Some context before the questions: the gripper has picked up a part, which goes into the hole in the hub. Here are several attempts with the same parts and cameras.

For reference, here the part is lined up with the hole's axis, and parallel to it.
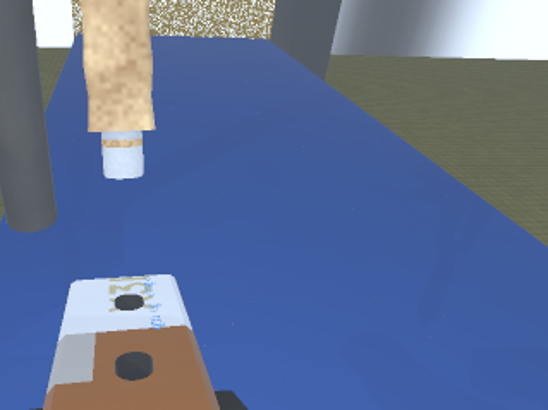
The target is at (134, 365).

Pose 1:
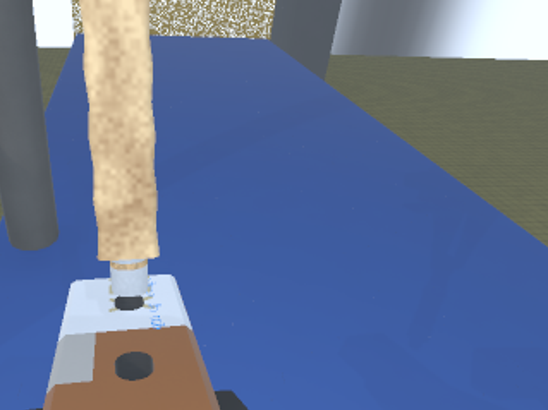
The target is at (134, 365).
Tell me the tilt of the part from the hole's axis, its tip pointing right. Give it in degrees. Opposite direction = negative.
0
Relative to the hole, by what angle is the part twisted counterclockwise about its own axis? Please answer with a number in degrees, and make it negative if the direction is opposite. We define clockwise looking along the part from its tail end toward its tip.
0
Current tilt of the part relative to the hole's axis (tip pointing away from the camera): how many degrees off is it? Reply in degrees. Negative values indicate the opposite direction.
0
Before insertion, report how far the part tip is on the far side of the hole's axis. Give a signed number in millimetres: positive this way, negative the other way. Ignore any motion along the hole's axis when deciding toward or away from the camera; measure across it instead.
0
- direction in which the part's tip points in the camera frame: [0.02, 0.96, 0.28]

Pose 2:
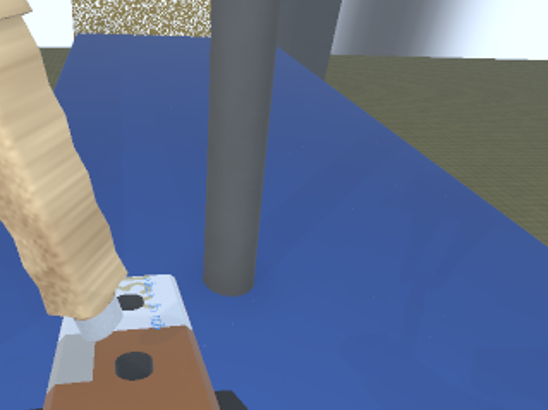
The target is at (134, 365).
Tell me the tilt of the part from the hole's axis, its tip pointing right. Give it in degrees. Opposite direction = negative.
16
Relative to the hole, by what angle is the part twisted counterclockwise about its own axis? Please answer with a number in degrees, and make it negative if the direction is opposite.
-35
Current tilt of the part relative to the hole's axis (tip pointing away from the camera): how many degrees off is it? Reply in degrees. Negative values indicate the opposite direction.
9
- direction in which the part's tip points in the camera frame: [0.28, 0.86, 0.44]

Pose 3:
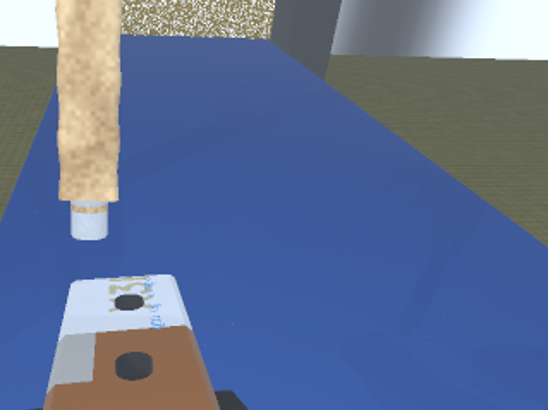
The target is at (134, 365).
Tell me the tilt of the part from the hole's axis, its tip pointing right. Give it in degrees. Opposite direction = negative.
-4
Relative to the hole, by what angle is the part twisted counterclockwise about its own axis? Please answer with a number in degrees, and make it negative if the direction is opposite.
1
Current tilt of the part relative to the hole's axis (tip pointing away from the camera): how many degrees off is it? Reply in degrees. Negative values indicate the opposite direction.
0
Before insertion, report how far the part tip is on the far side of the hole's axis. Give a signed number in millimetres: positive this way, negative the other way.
7
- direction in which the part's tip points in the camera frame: [-0.05, 0.96, 0.26]

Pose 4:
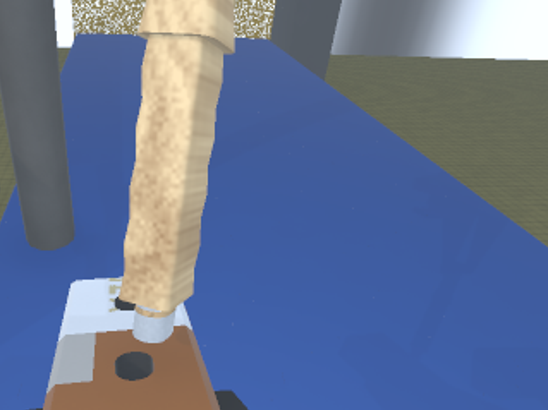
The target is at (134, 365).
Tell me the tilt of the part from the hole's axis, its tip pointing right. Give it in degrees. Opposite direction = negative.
-9
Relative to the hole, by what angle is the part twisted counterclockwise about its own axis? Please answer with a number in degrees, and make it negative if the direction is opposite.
-31
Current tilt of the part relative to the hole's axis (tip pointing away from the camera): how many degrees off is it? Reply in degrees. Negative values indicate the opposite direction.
-3
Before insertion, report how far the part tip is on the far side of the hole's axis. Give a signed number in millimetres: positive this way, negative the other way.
1
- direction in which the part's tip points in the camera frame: [-0.12, 0.97, 0.21]

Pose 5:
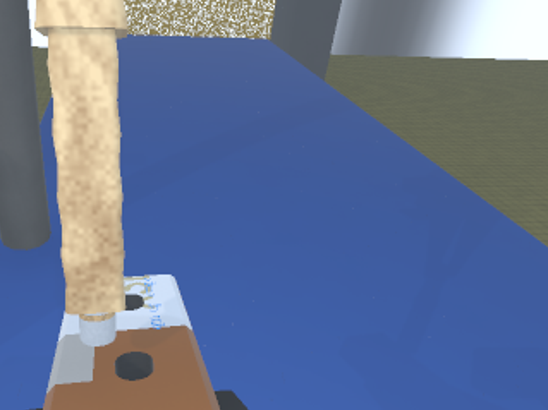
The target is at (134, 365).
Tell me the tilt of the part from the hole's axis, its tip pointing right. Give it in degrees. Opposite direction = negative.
-1
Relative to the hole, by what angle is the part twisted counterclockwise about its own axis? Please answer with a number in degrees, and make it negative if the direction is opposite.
0
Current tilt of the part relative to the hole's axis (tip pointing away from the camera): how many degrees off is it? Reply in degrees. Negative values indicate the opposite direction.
1
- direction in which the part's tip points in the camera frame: [0.00, 0.96, 0.29]

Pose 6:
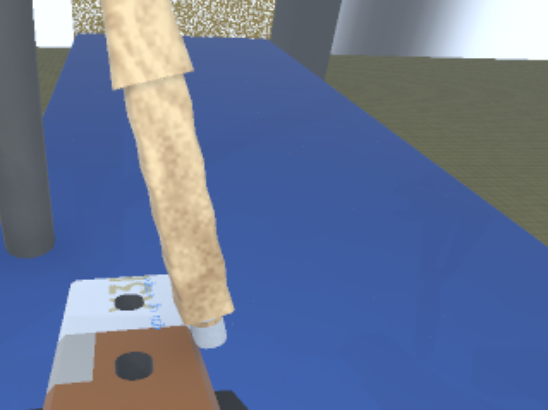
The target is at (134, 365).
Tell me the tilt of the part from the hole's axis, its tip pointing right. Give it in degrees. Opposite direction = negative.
11
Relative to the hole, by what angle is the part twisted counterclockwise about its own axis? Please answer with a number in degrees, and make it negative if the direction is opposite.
3
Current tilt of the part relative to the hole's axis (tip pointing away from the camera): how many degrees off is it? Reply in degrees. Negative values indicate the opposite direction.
1
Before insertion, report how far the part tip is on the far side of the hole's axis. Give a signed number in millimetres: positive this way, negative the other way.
9
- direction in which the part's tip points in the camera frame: [0.22, 0.93, 0.30]

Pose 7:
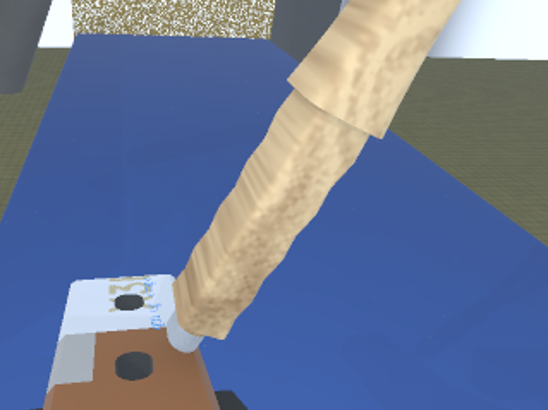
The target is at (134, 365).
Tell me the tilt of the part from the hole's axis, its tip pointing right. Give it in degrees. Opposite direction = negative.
-27
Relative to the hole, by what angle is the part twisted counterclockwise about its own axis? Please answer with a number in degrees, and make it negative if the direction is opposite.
3
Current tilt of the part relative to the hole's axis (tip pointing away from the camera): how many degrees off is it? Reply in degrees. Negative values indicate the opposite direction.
16
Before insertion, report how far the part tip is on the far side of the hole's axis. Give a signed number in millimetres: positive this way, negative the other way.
7
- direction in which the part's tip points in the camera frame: [-0.44, 0.77, 0.46]
